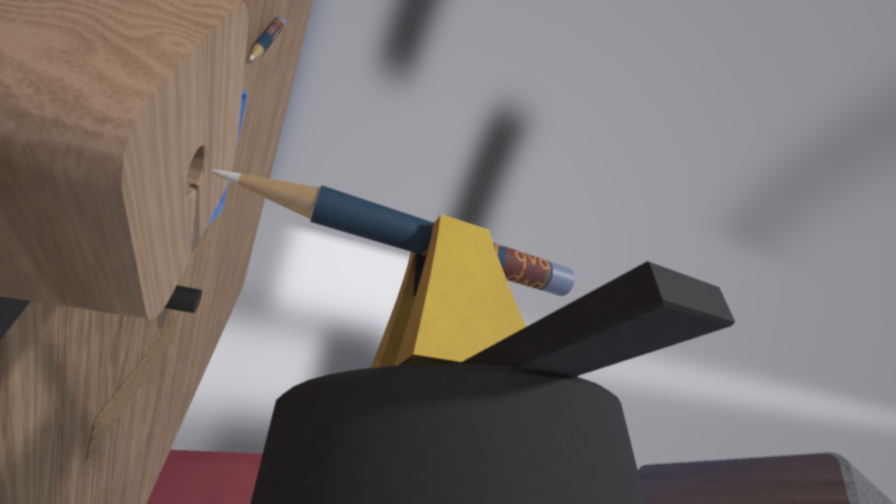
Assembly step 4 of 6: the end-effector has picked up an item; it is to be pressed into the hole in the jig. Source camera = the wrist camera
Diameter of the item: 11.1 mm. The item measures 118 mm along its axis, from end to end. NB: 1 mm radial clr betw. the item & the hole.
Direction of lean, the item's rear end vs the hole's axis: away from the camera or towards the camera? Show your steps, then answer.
Leading end at (212, 170)
50 mm back along its center line: (394, 228)
If it were straight, that would be at (394, 225)
The difference has a component of 1.3 px towards the camera
At about 0.76 px/mm, that's 1.3 / 0.76 = 1.7 mm
Its rear end leans asin(1.7 / 50) = 2° that way, so its leading end points away from the camera
Final answer: towards

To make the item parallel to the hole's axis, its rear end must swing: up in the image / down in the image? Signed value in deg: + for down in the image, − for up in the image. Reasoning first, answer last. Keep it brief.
Leading end at (212, 170)
50 mm back along its center line: (394, 228)
If it were straight, that would be at (394, 225)
The difference has a component of 2.2 px down in the image
At about 3.23 px/mm, that's 2.2 / 3.23 = 0.7 mm
Its rear end leans asin(0.7 / 50) = 1° that way, so its leading end points up in the image
Final answer: -1
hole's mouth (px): (196, 172)
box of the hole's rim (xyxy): [186, 146, 206, 196]
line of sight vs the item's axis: 76°
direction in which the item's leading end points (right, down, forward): [-0.89, -0.28, -0.35]
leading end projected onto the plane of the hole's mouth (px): (198, 166)
